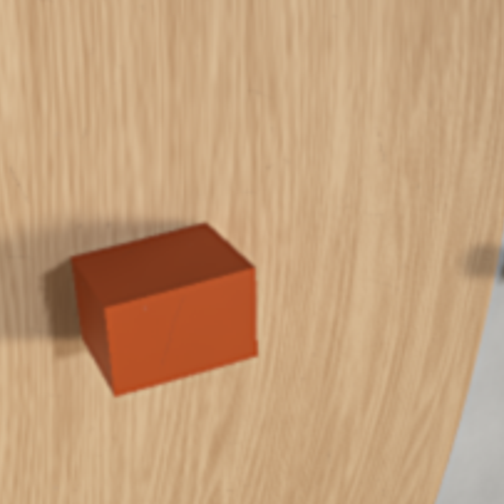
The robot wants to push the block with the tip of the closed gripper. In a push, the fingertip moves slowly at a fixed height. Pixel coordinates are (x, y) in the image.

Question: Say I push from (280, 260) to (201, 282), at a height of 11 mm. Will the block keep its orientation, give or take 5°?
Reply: Yes.
